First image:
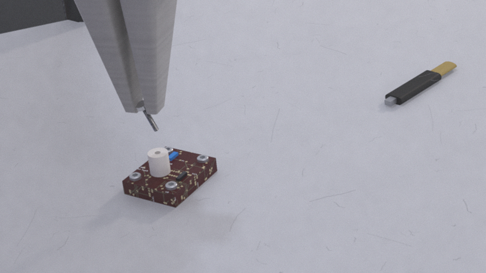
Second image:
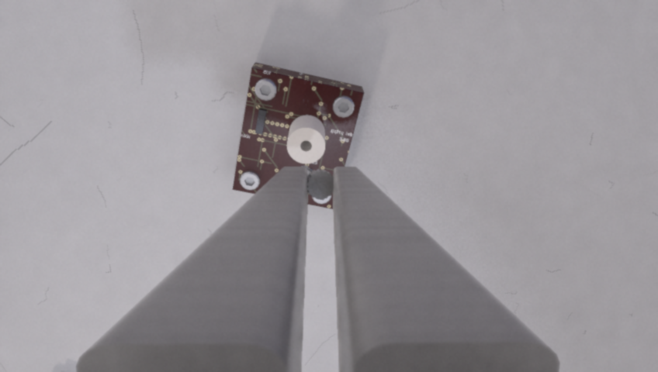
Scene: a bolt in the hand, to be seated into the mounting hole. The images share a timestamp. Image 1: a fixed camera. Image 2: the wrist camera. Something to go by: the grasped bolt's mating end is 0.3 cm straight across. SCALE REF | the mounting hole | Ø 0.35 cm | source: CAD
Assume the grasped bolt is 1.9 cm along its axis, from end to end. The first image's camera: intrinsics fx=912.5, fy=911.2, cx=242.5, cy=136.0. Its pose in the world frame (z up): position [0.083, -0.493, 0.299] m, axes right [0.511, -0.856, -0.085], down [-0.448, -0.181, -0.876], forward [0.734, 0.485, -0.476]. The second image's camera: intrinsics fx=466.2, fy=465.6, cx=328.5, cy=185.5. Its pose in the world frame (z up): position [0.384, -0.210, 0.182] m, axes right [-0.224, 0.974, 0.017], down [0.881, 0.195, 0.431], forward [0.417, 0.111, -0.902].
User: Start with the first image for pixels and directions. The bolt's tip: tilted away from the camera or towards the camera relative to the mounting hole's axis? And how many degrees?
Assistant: 4 deg away
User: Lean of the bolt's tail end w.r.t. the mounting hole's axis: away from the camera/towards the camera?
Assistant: towards
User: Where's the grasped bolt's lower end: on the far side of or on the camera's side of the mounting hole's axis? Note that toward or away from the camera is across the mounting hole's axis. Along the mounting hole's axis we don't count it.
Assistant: far side
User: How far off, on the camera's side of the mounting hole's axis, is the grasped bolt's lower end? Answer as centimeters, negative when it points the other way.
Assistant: -0.2
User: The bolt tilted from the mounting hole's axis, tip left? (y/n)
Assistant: no
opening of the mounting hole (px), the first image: [157, 152]
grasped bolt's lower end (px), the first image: [156, 130]
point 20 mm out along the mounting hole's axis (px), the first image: [153, 121]
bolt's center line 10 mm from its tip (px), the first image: [148, 116]
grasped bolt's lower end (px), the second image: [304, 170]
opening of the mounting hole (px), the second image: [306, 146]
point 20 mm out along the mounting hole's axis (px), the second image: [304, 172]
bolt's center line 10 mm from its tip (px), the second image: [312, 177]
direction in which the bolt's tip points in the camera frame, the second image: [-0.27, -0.22, 0.94]
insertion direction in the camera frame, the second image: [-0.02, -0.43, 0.90]
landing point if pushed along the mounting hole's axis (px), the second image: [305, 153]
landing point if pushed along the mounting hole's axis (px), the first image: [159, 150]
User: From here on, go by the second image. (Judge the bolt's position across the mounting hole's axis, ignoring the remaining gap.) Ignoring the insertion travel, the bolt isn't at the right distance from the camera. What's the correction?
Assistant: Bring it closer to the camera.
